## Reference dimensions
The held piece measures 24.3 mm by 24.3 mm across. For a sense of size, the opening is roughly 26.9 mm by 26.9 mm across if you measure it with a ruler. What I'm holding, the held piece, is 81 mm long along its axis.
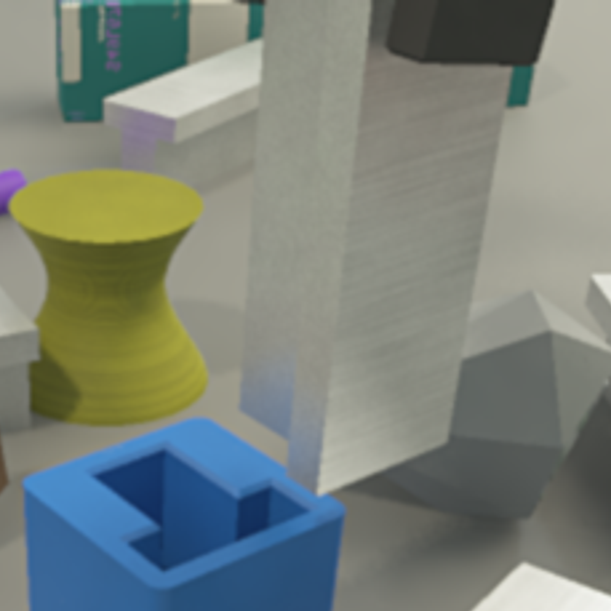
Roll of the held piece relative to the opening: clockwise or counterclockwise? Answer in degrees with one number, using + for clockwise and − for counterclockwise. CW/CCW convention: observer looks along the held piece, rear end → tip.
0.0
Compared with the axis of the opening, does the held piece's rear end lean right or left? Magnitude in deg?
0.2 degrees left
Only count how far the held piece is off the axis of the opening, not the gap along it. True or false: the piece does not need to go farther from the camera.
True
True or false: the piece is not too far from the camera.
False
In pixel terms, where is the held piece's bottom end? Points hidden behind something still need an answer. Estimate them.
x=324, y=432
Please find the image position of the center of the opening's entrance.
x=182, y=495
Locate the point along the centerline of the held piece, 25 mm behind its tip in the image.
x=342, y=263
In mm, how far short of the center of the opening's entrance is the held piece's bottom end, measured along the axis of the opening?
10 mm
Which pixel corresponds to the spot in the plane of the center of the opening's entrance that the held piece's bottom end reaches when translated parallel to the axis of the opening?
x=317, y=492
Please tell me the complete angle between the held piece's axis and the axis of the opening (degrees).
0.3
